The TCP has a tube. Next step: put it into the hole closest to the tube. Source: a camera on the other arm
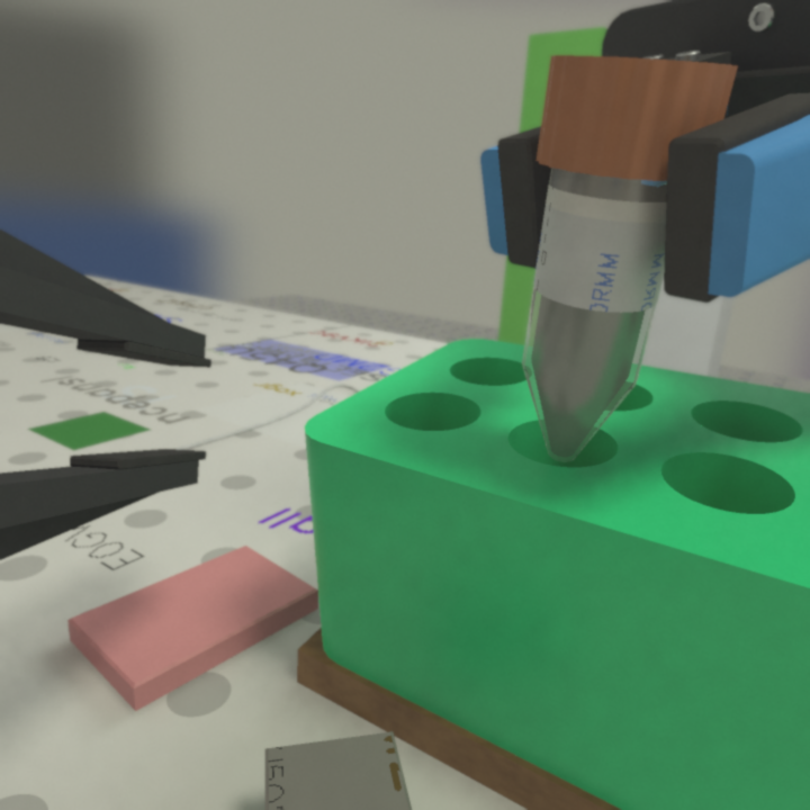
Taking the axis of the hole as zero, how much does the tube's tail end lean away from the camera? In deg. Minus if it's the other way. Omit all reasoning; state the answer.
-4
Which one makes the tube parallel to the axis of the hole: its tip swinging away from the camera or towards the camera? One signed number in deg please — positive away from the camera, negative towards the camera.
-4
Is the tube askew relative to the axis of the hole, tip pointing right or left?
left
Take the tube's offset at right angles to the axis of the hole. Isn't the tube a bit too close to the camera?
Yes
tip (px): (561, 454)
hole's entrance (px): (562, 441)
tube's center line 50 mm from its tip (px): (623, 145)
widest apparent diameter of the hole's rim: 110 px
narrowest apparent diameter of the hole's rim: 47 px
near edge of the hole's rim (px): (559, 466)
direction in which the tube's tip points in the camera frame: [-0.06, 0.88, 0.48]
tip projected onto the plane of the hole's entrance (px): (560, 461)
